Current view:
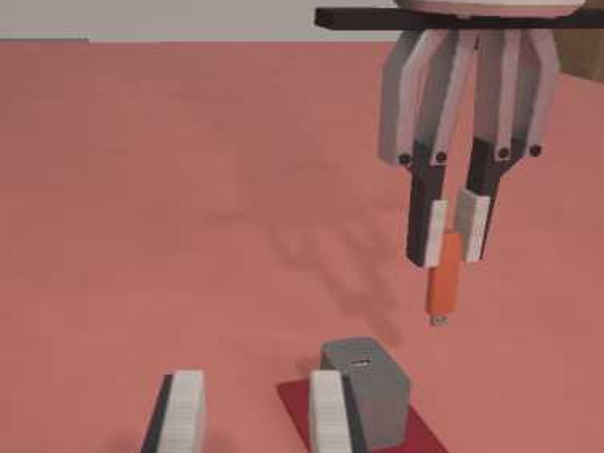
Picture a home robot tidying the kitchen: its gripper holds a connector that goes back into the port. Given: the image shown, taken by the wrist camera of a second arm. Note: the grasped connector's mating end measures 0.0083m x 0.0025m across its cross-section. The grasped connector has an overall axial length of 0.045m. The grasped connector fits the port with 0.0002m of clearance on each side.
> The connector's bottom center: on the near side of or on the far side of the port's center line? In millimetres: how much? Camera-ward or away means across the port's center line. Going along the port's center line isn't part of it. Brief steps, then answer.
Bottom at (438, 324), port at (360, 362)
Gap along the axis ≈ 6.4 mm
Pushed straight in, it lands at (436, 336)
Its miss has a component of 36.4 px to the far side
Scale that way ≈ 1.18 px/mm
Offset = 36.4 / 1.18 = 30.8 mm
Answer: 30.8 mm to the far side
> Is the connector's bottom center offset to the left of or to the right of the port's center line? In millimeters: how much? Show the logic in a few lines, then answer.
Bottom at (438, 324), port at (360, 362)
Gap along the axis ≈ 6.4 mm
Pushed straight in, it lands at (436, 336)
Its miss has a component of 71.5 px right
Scale that way ≈ 2.33 px/mm
Offset = 71.5 / 2.33 = 30.7 mm
Answer: 30.7 mm right
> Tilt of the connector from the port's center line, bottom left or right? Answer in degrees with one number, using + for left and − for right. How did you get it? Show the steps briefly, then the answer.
Bottom at (438, 324)
30 mm back along its center line: (444, 264)
If it were straight, that would be at (447, 264)
The difference has a component of 3.4 px left
At about 2.4 px/mm, that's 3.4 / 2.4 = 1.4 mm
Its tail end leans asin(1.4 / 30) = 3° that way, so its bottom points right
Answer: -3
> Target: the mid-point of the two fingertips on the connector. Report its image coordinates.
(443, 258)
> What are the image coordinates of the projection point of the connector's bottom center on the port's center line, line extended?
(362, 349)
